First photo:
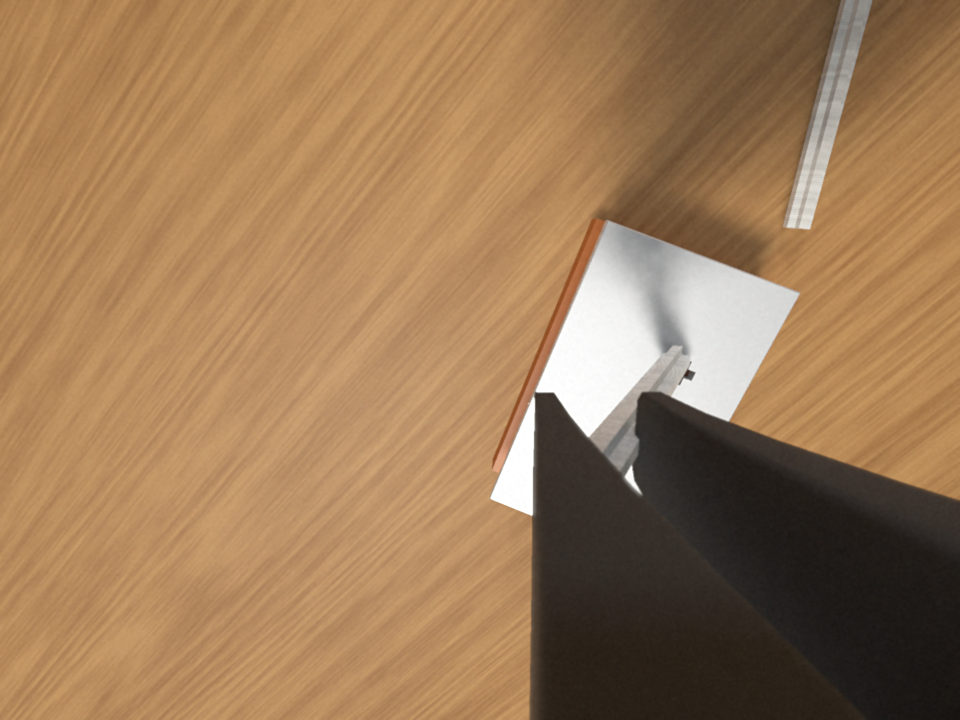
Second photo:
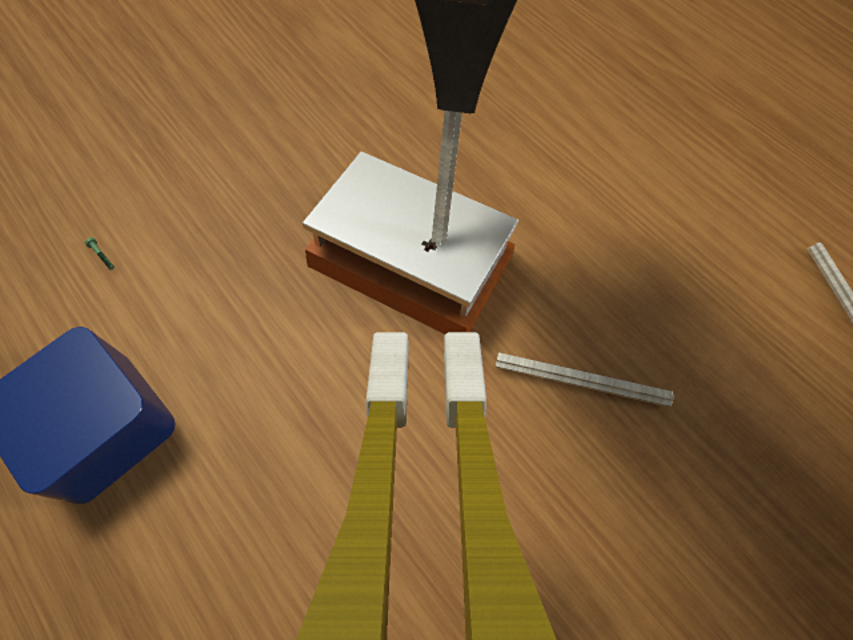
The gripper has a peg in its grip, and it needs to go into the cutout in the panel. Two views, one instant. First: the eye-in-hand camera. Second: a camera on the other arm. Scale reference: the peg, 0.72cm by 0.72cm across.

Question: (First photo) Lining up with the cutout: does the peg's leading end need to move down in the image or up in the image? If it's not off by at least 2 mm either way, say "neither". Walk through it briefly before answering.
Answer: Tip at (676, 358), cutout at (681, 371)
Gap along the axis ≈ 1.4 mm
Pushed straight in, it lands at (675, 357)
Its miss has a component of 14.7 px up in the image
Scale that way ≈ 3.44 px/mm
Offset = 14.7 / 3.44 = 4.3 mm
Final answer: Down

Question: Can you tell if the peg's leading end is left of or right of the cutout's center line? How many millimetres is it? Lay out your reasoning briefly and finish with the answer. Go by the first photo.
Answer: Tip at (676, 358), cutout at (681, 371)
Gap along the axis ≈ 1.4 mm
Pushed straight in, it lands at (675, 357)
Its miss has a component of 7.3 px left
Scale that way ≈ 3.69 px/mm
Offset = 7.3 / 3.69 = 2.0 mm
Final answer: 2.0 mm left

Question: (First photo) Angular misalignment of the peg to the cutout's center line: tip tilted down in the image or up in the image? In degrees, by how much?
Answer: 0 deg

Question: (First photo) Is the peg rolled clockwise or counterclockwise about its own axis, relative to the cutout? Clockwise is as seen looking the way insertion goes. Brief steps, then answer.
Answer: Across its tip, its midline runs from (663, 356) to (690, 359)
Matched to the cutout, that would run from (664, 352) to (689, 364)
So it's rolled about 20° counterclockwise
Final answer: Counterclockwise

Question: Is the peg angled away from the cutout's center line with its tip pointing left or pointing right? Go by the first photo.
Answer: Right

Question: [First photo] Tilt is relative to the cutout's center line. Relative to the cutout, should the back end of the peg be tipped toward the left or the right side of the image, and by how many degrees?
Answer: Toward the right side, 22 degrees

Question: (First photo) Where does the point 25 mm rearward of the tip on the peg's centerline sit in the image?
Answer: (661, 379)

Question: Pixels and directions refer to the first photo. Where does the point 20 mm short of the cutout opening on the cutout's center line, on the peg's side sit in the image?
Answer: (703, 392)

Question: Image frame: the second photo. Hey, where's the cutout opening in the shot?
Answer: (429, 245)

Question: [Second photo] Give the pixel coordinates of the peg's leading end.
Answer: (438, 241)

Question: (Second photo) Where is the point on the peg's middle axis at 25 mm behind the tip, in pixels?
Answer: (444, 194)

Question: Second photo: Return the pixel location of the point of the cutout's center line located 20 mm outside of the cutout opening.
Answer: (430, 219)

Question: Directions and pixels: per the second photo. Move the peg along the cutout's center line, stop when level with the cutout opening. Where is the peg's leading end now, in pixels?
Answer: (438, 243)
